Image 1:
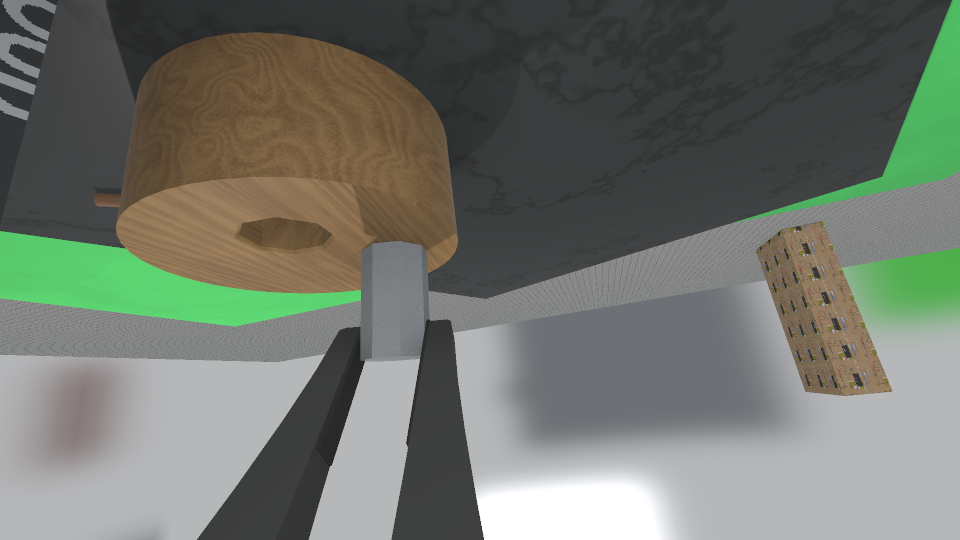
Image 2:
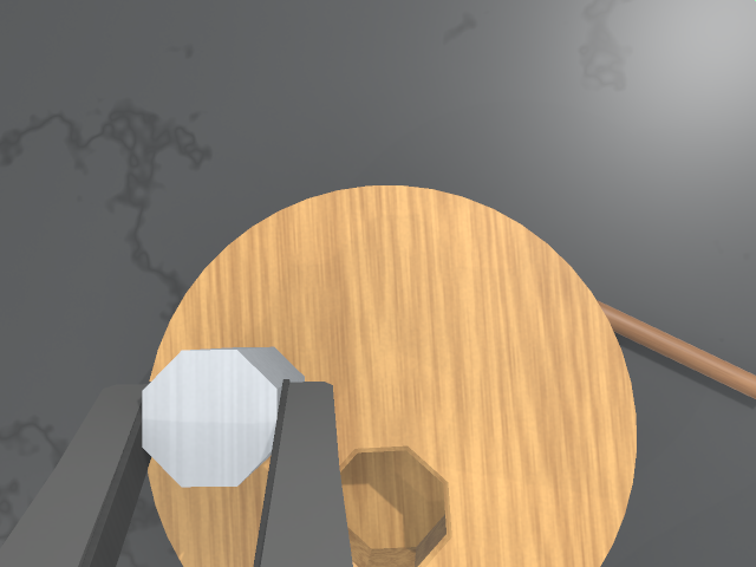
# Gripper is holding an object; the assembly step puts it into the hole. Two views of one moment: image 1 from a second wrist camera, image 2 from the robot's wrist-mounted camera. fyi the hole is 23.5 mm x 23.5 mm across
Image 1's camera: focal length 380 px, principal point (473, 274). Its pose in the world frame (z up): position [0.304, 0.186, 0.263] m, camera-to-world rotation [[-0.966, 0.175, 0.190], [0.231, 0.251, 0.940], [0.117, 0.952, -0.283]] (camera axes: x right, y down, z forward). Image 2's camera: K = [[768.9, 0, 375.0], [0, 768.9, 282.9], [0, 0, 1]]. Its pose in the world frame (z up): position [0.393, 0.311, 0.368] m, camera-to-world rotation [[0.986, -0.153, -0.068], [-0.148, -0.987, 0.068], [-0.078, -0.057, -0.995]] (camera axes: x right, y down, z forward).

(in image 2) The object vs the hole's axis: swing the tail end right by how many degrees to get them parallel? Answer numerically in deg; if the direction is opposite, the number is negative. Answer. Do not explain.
-3
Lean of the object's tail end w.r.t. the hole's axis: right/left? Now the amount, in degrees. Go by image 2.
3° right
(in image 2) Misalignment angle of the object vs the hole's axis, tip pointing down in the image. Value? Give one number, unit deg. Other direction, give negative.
1
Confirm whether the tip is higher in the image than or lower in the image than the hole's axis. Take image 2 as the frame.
Higher
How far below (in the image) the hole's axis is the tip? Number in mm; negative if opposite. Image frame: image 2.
-22.1
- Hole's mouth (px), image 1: (286, 237)
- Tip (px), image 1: (395, 252)
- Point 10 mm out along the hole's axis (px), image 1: (285, 269)
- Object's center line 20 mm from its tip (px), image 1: (395, 308)
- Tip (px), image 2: (253, 399)
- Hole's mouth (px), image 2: (385, 512)
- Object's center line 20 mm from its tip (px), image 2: (232, 408)
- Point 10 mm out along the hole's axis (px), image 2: (381, 525)
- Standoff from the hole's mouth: 0.7 mm
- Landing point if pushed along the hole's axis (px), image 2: (254, 398)
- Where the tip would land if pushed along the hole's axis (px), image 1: (394, 250)
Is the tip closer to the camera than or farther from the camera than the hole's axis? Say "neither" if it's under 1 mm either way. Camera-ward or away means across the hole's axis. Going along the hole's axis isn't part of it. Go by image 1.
Farther
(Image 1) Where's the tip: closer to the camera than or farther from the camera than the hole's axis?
Farther
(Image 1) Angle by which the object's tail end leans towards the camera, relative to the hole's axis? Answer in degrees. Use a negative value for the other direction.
-2
